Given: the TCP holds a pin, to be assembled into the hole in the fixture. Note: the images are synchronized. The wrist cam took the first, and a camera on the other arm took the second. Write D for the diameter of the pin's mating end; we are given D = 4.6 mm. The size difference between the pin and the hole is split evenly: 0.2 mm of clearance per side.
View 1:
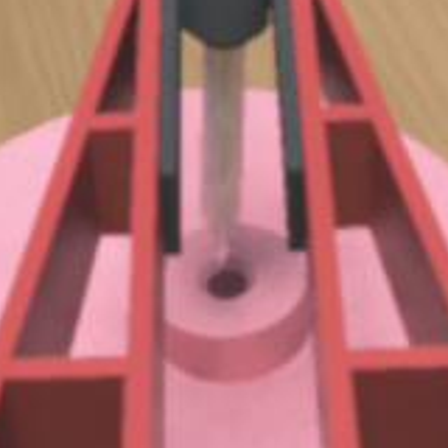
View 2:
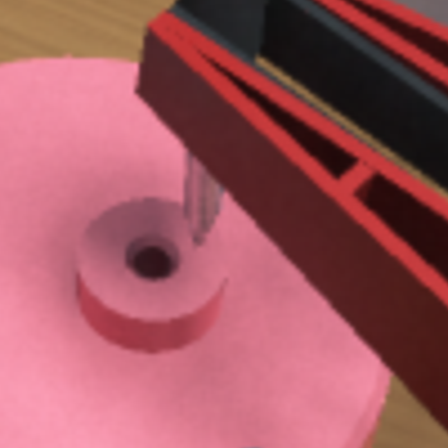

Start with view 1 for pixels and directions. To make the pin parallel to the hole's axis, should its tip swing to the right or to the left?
right
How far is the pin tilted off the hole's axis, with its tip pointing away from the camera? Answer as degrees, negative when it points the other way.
-4.9
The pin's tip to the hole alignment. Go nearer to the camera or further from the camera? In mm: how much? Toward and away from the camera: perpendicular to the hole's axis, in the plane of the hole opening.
6.7 mm further
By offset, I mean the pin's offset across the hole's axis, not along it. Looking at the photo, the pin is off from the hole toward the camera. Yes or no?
Yes
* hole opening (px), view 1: [226, 277]
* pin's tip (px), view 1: [220, 263]
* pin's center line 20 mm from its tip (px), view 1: [222, 113]
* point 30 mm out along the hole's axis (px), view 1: [201, 76]
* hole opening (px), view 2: [153, 257]
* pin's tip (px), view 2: [198, 246]
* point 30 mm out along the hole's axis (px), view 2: [165, 104]
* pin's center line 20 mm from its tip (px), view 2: [209, 124]
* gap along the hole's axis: 8.8 mm
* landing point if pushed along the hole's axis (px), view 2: [193, 287]
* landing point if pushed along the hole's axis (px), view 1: [227, 319]
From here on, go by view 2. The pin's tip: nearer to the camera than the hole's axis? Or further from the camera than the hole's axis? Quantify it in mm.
4.0 mm nearer
